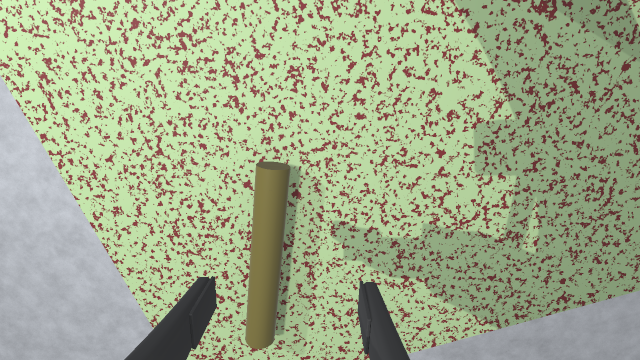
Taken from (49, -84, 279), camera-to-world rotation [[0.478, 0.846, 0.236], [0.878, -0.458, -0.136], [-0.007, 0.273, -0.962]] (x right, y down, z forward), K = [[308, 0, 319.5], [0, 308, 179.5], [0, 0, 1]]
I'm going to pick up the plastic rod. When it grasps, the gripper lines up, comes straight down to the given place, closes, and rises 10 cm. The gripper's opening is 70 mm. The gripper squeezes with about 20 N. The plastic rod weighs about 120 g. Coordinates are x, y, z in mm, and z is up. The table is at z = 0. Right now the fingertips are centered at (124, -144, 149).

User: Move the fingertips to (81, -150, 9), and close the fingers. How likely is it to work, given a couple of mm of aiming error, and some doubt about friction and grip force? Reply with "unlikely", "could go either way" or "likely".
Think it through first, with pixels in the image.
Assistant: Open fingertips: (235, 161) and (313, 163)
Their height above the table: 9 mm
Way in: clear.
The fingers overlap it by 21 mm from their tips.
Width at the pads: 30 mm
Once gripped, the pads press on it head-on.
Weight: about 120 g
Center of mass: (266, 258), 91 mm horizontally from the middle of where it's gripped
The pads can hold that.
Answer: likely
